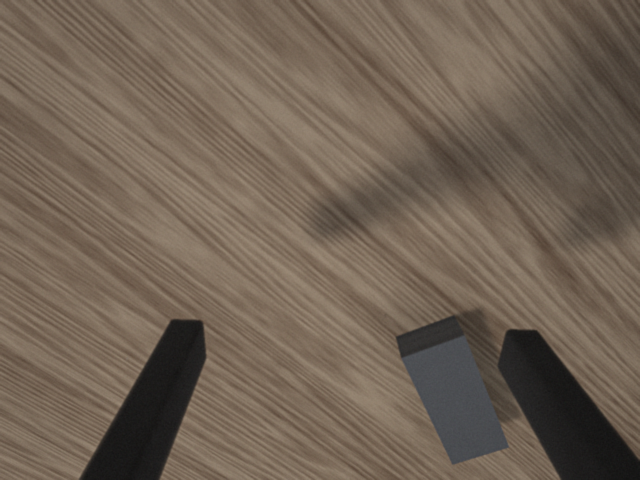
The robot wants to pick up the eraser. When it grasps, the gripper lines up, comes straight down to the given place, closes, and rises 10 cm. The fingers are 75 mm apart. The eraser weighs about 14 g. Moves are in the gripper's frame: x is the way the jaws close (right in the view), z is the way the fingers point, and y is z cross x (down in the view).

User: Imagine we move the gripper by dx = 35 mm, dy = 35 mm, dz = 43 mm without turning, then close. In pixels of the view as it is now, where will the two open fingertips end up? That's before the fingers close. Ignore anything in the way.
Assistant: [333, 349] and [530, 355]

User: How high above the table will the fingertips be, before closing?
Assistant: 3 mm

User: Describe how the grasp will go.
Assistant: It's held firmly, and lifts cleanly.
